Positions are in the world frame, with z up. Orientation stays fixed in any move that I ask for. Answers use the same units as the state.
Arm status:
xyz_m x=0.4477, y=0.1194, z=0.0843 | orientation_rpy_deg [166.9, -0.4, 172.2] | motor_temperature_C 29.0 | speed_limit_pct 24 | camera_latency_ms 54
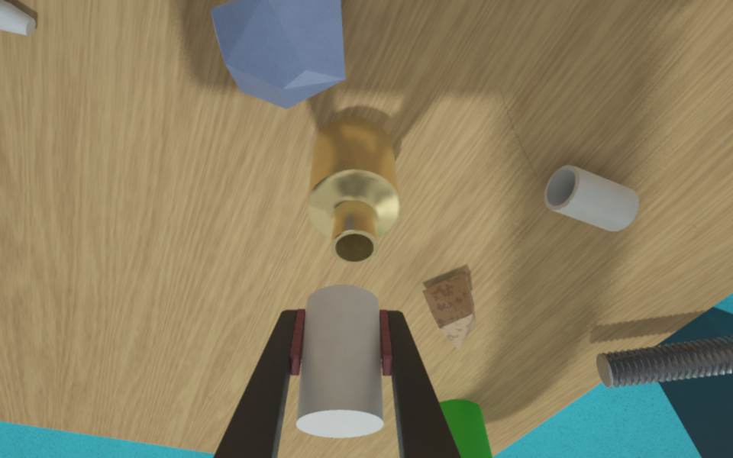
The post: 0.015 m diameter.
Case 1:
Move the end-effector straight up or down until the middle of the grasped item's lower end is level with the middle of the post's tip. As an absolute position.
x=0.4477, y=0.1194, z=0.0607
